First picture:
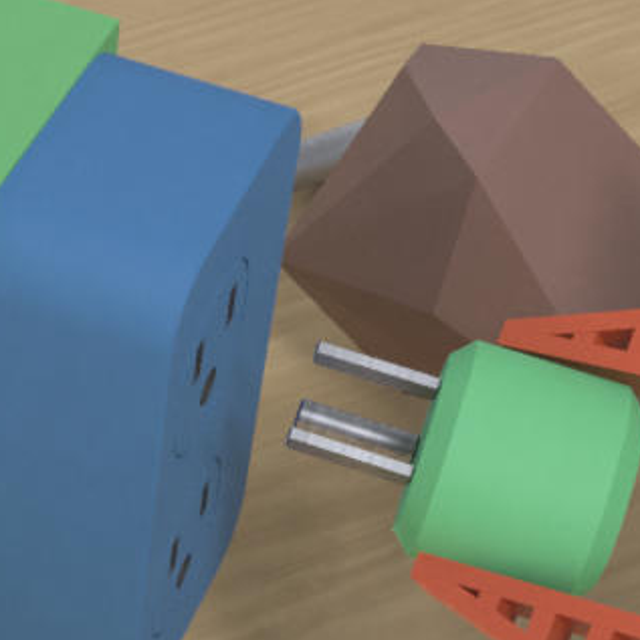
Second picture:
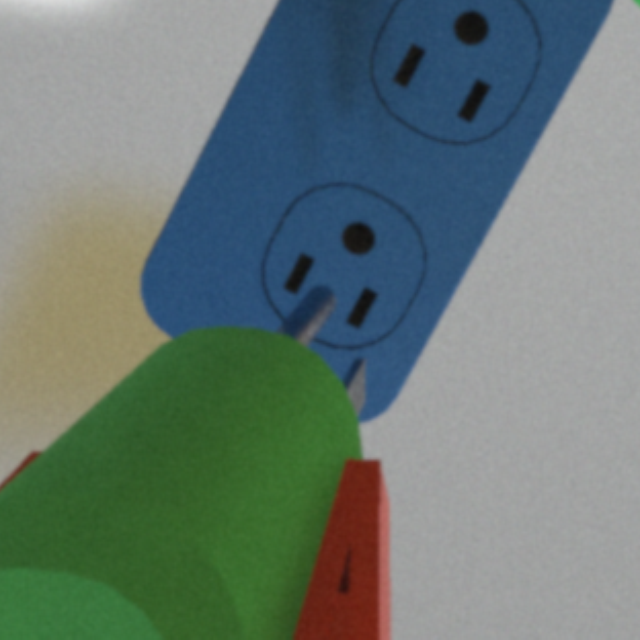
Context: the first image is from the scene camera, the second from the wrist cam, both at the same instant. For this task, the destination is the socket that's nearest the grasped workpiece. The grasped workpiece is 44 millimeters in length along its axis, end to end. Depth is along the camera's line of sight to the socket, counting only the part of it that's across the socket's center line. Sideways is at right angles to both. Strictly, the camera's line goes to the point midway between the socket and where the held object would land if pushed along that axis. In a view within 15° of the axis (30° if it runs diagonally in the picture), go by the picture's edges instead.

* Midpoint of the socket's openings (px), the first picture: (211, 358)
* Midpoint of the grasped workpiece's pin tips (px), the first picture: (299, 403)
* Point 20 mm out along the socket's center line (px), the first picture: (346, 405)
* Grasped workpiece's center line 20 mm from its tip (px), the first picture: (440, 448)
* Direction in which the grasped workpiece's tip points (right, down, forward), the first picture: [-0.93, -0.30, 0.23]
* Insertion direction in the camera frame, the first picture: [-0.88, -0.31, 0.36]
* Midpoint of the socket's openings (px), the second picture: (343, 266)
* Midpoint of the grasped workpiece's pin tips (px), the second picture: (321, 340)
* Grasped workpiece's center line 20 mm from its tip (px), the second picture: (237, 458)
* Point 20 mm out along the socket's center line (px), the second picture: (286, 363)
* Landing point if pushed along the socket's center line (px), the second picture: (356, 274)
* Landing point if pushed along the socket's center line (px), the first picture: (204, 370)

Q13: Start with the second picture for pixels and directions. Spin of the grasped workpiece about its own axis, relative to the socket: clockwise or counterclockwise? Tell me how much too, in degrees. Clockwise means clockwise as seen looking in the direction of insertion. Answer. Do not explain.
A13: 28.8° counterclockwise

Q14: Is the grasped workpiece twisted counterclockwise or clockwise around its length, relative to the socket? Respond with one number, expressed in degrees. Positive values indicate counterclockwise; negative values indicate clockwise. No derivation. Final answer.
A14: 28.8

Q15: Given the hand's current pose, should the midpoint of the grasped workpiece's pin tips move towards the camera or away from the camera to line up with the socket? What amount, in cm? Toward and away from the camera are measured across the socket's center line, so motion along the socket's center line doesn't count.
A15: 0.01 cm towards

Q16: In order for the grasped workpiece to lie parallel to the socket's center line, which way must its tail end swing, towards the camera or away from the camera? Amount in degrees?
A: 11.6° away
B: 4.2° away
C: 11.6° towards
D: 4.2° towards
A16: B

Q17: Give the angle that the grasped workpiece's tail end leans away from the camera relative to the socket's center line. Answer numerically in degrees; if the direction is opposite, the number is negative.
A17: -4.2
